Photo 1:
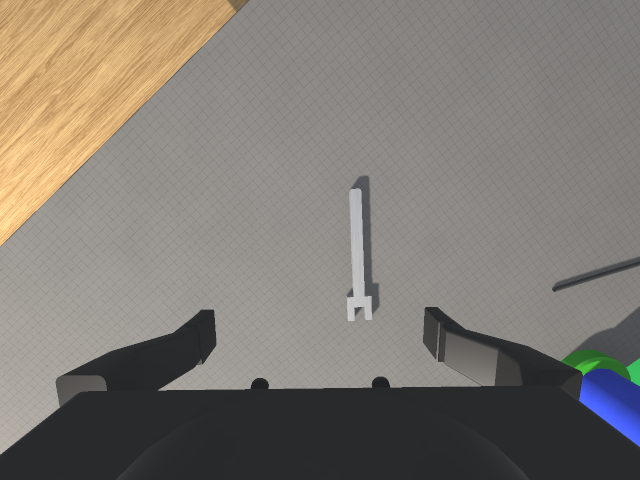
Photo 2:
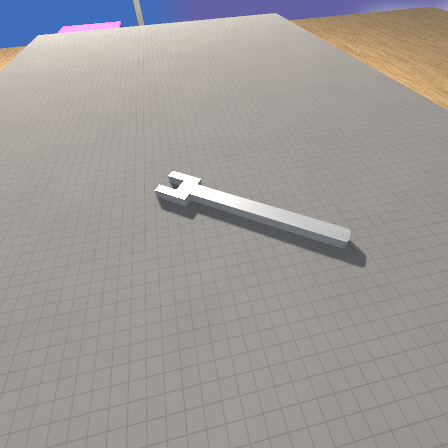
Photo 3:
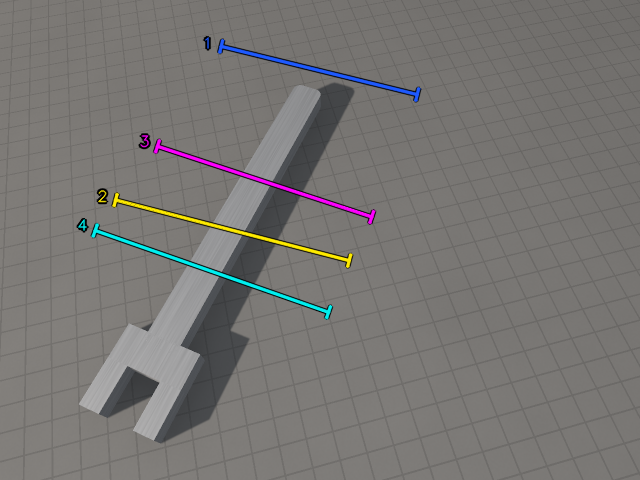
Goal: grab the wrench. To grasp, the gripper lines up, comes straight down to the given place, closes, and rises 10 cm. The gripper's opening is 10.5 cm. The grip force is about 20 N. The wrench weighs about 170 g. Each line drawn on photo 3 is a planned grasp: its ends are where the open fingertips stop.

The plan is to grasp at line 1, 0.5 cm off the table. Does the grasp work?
No.
